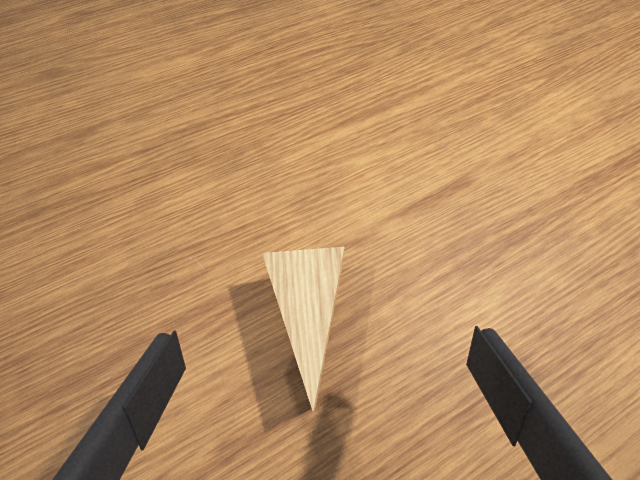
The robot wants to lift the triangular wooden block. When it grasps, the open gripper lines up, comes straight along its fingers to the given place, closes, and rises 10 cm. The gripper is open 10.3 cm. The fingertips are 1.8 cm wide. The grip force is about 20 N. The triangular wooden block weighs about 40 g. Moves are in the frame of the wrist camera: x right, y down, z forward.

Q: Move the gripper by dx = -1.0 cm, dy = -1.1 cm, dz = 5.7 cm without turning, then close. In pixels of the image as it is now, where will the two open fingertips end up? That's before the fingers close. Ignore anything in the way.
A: (211, 291) and (400, 288)

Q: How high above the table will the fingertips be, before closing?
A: 2.7 cm

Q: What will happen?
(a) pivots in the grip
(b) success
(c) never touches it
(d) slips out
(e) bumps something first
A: b
